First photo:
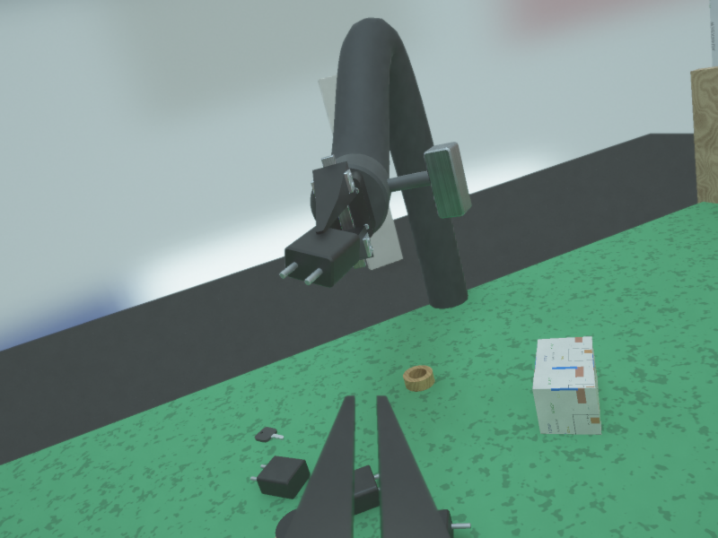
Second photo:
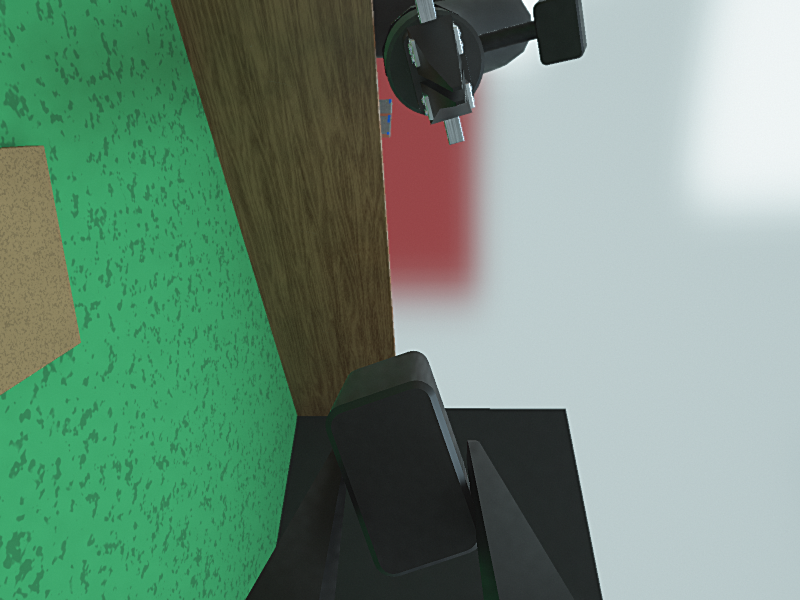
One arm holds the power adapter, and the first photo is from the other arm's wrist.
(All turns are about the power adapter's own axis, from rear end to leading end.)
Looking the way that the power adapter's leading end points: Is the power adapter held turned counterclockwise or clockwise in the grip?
counterclockwise
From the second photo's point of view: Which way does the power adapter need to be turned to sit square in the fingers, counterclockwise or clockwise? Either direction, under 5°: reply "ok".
clockwise
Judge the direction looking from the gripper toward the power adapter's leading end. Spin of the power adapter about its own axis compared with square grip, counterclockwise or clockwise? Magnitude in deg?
19° counterclockwise
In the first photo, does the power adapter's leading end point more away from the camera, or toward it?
toward
